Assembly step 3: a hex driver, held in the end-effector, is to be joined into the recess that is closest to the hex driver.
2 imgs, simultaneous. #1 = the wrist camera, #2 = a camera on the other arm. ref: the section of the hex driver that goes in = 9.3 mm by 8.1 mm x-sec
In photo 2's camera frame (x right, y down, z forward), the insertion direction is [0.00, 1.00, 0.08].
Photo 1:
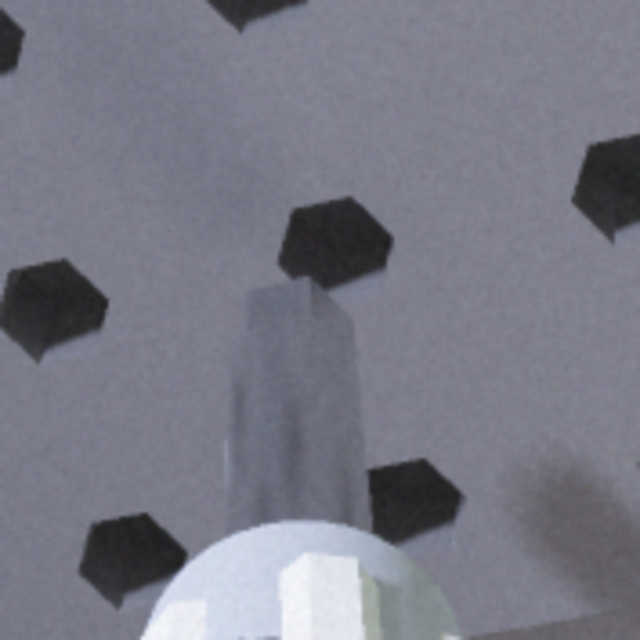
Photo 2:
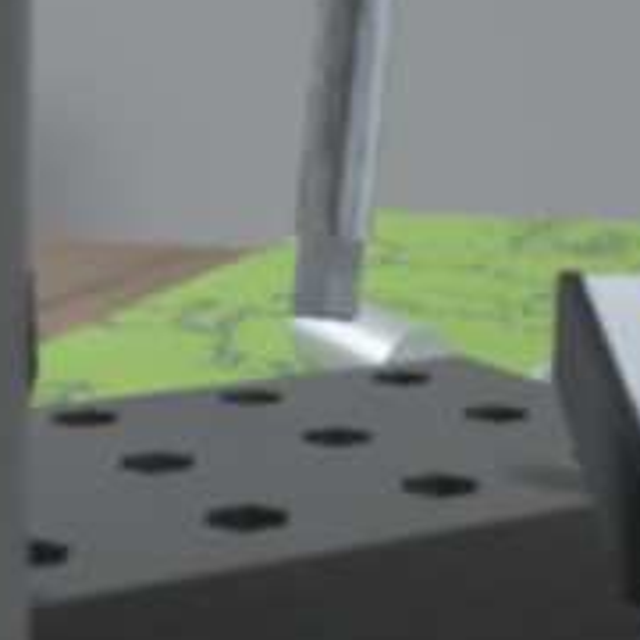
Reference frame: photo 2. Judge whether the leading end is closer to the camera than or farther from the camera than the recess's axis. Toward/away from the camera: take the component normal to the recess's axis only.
closer
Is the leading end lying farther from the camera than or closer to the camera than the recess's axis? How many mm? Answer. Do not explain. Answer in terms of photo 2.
0.9 mm closer
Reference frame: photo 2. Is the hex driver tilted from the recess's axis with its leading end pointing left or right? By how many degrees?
6° left
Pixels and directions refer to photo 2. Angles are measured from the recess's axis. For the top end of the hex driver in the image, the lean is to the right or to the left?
right
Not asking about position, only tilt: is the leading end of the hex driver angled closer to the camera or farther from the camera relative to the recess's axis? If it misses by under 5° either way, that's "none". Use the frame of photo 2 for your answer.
closer
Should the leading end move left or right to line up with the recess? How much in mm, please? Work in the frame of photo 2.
1.5 mm right
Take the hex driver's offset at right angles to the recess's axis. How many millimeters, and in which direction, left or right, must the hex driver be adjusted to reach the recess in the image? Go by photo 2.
1.5 mm, right
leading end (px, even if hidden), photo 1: [292, 331]
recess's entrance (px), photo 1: [335, 251]
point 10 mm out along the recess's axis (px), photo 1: [321, 301]
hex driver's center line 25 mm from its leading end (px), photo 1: [295, 451]
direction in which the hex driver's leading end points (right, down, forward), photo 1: [0.03, -0.32, 0.95]
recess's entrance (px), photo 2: [336, 437]
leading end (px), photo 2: [323, 319]
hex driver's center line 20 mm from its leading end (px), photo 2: [341, 153]
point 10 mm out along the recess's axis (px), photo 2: [336, 355]
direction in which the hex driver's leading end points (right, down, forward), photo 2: [-0.10, 0.99, -0.04]
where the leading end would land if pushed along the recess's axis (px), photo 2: [323, 439]
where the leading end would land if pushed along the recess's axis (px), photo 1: [314, 257]
